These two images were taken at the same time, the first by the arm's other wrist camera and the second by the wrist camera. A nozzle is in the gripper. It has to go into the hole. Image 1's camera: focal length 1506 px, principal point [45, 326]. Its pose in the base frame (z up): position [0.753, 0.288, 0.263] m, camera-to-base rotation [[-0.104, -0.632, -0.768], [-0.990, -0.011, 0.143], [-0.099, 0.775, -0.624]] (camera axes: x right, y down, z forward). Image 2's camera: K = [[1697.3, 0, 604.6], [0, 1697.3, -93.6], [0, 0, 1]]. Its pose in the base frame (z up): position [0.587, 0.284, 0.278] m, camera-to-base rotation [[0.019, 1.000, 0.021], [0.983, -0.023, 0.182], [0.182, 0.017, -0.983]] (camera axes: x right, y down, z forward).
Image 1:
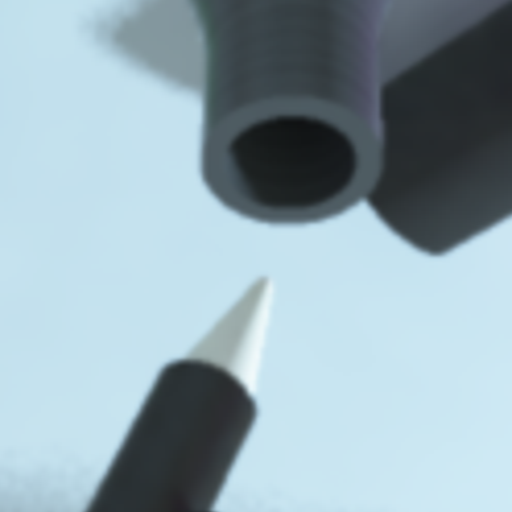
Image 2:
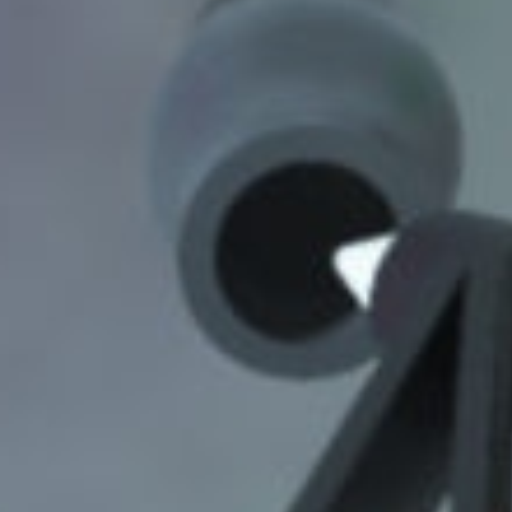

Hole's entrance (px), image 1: [290, 163]
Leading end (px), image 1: [265, 281]
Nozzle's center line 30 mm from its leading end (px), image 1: [163, 482]
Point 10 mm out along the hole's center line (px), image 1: [290, 223]
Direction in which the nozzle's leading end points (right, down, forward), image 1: [0.44, -0.74, 0.50]
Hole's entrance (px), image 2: [309, 253]
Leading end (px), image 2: [347, 260]
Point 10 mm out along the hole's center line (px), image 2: [310, 279]
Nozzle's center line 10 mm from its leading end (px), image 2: [402, 279]
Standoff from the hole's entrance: 16.7 mm
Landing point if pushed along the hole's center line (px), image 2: [341, 217]
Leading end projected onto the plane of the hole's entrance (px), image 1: [266, 180]

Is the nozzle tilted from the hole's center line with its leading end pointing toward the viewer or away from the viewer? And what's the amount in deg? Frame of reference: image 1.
Toward, 2°

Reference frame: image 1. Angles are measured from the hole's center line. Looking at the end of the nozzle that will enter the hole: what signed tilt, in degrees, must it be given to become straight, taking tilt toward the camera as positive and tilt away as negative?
-2°

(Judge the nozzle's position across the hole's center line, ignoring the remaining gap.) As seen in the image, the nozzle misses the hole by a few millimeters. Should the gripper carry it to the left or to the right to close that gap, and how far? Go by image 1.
To the right, 2.9 mm

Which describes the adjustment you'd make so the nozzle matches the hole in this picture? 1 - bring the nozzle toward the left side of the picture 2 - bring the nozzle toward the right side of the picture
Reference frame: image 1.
2

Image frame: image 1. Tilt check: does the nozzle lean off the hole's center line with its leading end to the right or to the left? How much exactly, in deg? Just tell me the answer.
Right, 21°

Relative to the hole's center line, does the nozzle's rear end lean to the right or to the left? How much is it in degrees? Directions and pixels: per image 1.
Left, 21°

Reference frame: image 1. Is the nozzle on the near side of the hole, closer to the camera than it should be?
No

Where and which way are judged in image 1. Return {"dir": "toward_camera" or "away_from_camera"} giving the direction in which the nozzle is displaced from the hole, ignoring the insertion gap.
{"dir": "away_from_camera"}
